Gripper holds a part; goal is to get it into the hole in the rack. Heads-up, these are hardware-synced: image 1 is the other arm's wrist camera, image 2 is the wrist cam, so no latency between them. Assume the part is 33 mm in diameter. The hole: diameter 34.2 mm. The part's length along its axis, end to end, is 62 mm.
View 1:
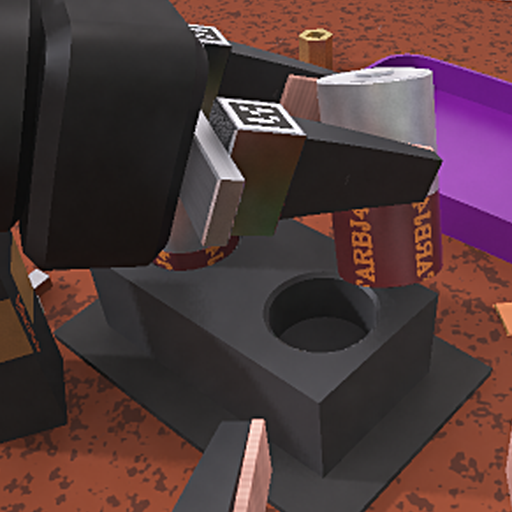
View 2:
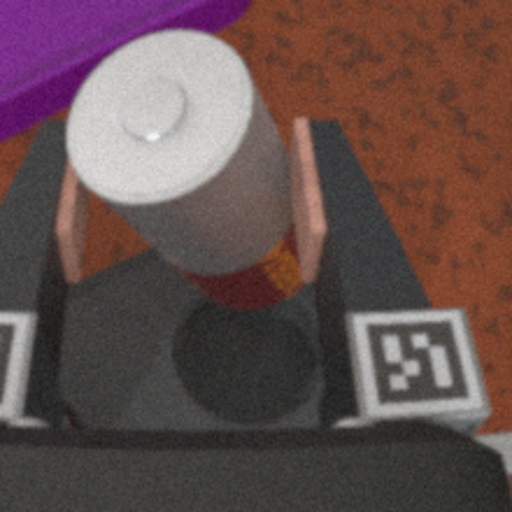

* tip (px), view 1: x=390, y=267
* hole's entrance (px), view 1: x=321, y=309
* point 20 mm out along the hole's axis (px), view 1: x=320, y=261
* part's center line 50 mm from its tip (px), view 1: x=377, y=111
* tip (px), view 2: x=253, y=242
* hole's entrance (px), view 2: x=250, y=348
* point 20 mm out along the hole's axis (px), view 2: x=257, y=329
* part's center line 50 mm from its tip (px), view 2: x=178, y=142
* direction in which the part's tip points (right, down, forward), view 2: [0.34, 0.45, 0.83]
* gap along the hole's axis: 9.9 mm
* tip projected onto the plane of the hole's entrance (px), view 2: x=250, y=255
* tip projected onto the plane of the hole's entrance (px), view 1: x=389, y=290
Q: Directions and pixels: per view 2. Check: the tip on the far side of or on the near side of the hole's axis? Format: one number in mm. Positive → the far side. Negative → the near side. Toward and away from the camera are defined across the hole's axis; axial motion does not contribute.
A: 22.3
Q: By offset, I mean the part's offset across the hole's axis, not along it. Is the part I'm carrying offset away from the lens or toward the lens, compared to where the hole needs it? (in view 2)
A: It's offset away from the lens.
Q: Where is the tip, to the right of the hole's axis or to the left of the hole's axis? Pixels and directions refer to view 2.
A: left
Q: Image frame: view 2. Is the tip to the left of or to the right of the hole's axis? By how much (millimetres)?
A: left, 6.4 mm
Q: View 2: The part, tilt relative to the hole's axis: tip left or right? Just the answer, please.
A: right
